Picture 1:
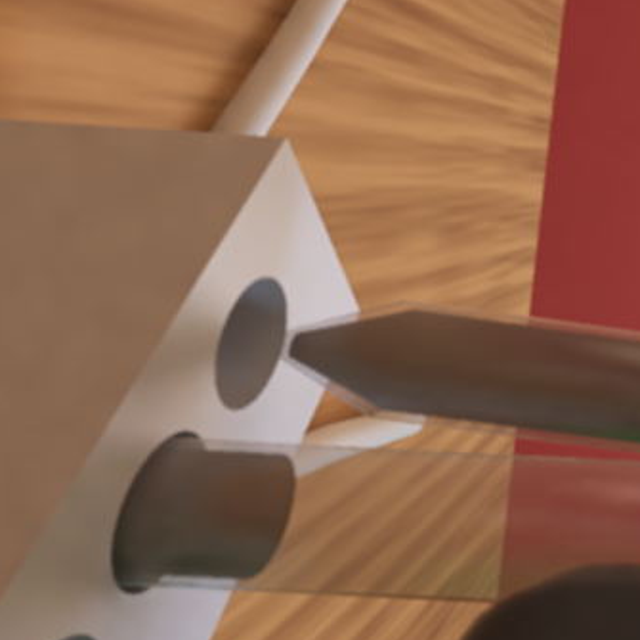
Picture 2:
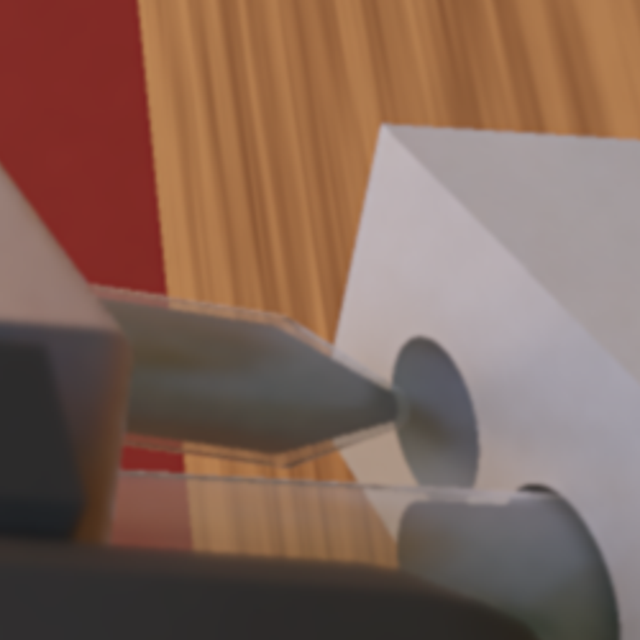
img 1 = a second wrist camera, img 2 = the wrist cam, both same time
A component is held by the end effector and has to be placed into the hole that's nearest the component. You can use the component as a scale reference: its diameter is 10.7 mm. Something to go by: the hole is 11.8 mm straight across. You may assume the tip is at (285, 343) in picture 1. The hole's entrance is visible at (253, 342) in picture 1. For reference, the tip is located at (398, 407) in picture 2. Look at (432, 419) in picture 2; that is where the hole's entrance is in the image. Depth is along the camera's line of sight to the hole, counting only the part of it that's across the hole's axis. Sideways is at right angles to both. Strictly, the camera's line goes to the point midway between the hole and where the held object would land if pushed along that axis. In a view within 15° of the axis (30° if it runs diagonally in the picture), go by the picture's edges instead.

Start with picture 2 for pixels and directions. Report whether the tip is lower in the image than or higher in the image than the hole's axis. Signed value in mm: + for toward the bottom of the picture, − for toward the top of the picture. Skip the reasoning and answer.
-0.7

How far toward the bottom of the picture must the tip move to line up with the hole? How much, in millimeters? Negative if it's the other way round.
0.7

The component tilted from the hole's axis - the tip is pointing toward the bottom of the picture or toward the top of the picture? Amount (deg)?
down, 5 degrees

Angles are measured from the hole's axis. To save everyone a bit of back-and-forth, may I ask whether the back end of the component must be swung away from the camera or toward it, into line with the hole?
Away
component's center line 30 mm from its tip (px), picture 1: (606, 386)
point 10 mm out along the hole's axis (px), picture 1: (362, 348)
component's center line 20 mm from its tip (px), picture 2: (151, 370)
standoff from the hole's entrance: 2.6 mm
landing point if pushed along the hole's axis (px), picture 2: (431, 409)
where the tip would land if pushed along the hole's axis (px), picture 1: (257, 342)
